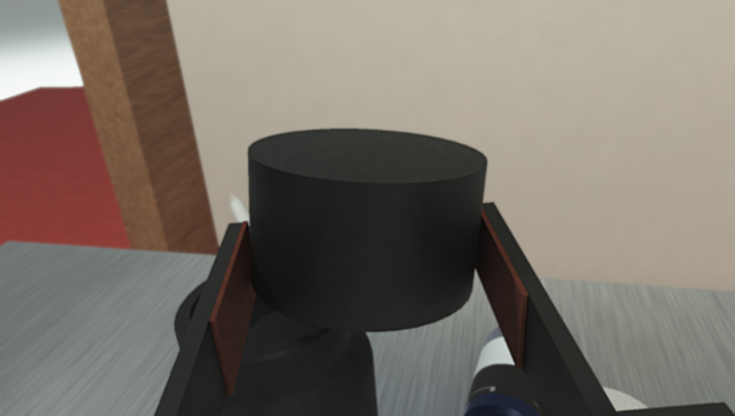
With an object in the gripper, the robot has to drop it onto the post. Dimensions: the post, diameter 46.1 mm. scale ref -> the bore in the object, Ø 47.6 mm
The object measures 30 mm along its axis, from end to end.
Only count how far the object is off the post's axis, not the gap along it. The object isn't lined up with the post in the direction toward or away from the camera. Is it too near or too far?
Too near

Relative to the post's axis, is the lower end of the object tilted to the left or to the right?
Left

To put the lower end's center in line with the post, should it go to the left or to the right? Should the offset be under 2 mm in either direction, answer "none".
Left

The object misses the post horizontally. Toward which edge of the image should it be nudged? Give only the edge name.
left

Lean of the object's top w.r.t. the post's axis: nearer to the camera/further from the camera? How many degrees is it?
Further, 6°

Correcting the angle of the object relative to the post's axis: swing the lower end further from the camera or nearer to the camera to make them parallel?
Further

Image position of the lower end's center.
[362, 274]

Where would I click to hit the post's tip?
[261, 301]

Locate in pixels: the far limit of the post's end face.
[261, 260]

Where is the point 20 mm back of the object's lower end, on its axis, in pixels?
[365, 194]

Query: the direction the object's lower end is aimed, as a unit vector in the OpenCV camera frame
[-0.05, 0.95, 0.32]

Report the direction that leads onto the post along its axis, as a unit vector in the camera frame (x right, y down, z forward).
[0.07, 0.90, 0.44]

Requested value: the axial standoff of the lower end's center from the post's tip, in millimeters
15 mm

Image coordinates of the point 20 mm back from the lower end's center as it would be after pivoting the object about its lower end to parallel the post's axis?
[355, 198]

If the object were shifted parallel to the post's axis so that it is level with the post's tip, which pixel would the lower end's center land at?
[366, 324]
